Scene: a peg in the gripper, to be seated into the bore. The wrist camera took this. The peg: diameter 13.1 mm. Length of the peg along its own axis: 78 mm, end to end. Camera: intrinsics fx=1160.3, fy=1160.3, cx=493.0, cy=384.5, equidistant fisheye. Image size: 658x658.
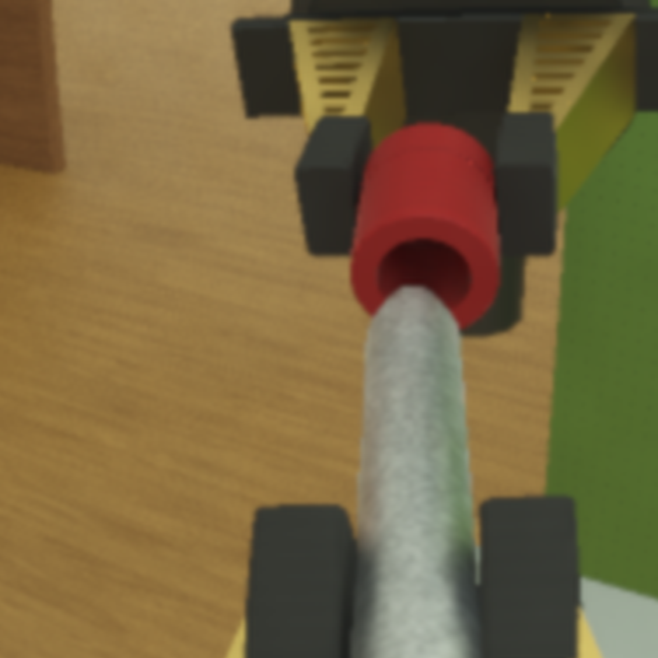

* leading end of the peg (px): (412, 311)
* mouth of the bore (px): (423, 278)
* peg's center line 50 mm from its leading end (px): (415, 532)
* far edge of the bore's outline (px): (421, 316)
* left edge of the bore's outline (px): (376, 275)
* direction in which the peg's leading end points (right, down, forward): [-0.06, -0.54, 0.84]
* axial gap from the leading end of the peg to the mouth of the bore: 9.9 mm
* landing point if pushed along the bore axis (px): (415, 273)
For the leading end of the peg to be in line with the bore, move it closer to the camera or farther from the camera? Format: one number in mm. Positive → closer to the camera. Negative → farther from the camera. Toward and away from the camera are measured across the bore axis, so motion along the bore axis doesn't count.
-0.9
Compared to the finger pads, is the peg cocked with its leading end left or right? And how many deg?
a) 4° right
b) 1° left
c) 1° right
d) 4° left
d
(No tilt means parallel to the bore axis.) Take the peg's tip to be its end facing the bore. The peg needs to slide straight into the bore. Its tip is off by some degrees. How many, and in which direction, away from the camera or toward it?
7 degrees, away from the camera.
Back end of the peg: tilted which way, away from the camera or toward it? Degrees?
Toward the camera, 7°
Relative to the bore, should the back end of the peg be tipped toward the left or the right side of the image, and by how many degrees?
Toward the left side, 2 degrees
